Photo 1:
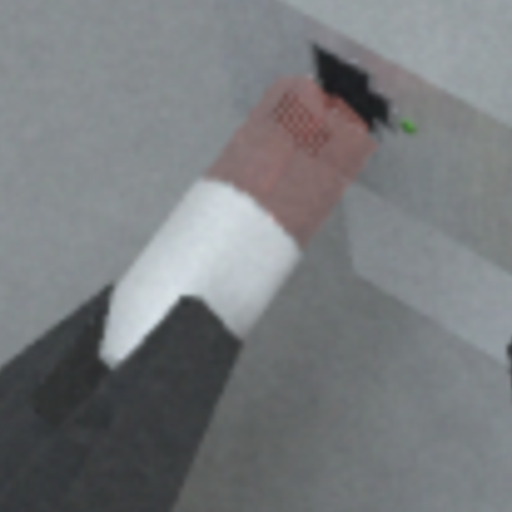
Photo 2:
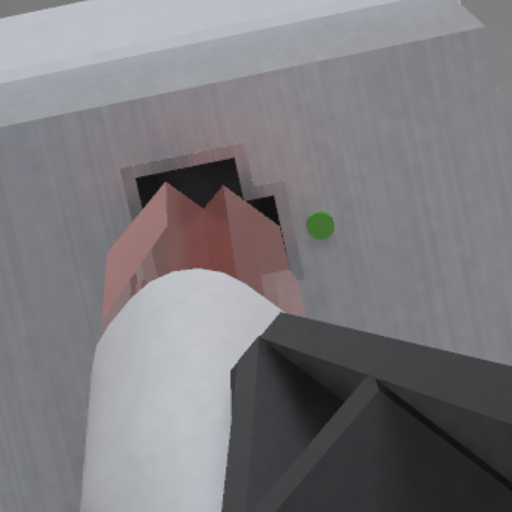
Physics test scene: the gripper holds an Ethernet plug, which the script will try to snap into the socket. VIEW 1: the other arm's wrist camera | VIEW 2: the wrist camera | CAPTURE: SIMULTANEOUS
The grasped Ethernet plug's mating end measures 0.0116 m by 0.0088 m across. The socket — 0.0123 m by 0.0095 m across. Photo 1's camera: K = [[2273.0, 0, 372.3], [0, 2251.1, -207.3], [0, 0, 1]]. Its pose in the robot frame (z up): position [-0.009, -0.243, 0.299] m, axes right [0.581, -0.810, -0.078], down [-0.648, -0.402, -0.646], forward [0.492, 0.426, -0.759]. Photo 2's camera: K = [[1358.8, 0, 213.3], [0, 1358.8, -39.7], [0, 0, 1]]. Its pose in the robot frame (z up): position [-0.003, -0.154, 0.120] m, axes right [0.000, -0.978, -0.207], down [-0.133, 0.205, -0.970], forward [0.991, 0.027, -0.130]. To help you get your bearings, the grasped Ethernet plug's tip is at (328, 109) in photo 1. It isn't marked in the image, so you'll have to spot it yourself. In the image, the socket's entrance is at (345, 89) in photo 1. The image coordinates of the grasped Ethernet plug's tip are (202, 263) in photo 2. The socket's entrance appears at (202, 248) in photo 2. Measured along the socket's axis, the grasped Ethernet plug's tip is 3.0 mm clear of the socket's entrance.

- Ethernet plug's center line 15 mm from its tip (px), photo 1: (250, 216)
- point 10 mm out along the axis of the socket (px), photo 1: (290, 155)
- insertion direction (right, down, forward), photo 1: [0.58, -0.65, 0.49]
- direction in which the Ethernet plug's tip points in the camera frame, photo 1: [0.55, -0.71, 0.44]
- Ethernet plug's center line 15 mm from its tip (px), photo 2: (211, 371)
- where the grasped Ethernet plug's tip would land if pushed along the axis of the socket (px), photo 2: (202, 248)
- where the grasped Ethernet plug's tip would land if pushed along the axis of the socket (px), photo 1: (345, 89)
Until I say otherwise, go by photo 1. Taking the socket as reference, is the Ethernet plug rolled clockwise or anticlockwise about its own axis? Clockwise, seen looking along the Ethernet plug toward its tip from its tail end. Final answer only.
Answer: anticlockwise
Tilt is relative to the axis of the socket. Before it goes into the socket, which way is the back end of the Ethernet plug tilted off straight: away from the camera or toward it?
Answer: The back end is tilted 3.8° away from the camera.
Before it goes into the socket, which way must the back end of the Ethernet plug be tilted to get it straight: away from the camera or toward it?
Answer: The back end must be tilted 3.8° toward the camera.
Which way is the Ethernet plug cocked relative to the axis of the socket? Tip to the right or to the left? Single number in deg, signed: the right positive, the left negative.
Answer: -3.5
